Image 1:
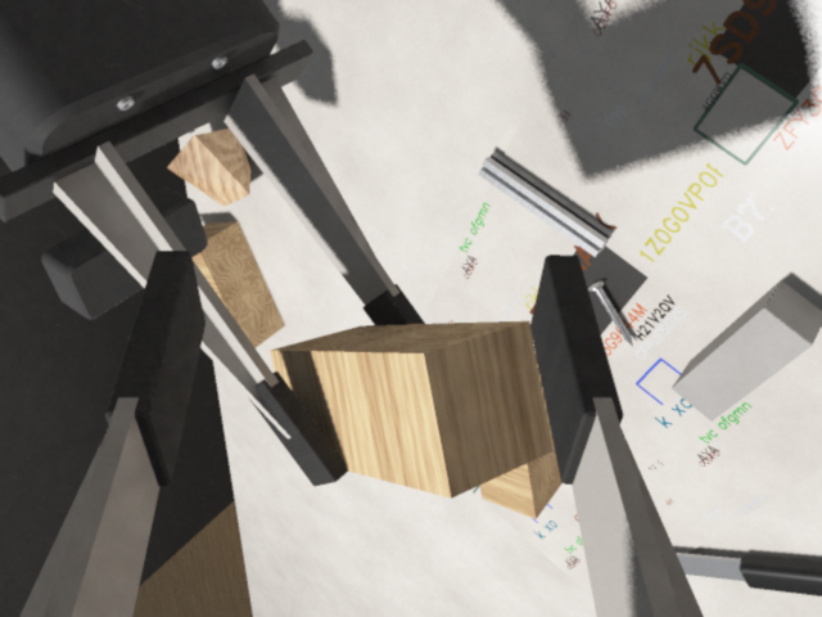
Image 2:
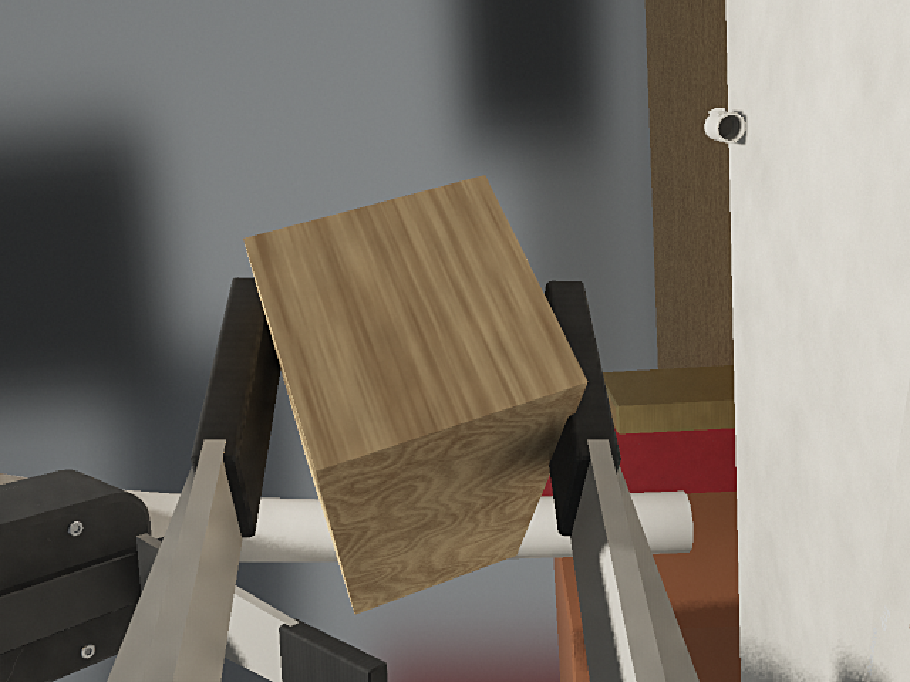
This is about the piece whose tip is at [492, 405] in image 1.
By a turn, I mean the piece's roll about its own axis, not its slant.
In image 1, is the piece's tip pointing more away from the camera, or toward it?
toward
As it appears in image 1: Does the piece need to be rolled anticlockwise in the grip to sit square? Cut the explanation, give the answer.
yes
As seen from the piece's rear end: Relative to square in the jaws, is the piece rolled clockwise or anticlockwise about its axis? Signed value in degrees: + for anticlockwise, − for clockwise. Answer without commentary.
19
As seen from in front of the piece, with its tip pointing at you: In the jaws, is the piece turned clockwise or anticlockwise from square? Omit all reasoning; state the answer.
clockwise
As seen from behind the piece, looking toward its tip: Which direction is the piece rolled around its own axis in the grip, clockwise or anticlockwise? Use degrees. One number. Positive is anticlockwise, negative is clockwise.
19
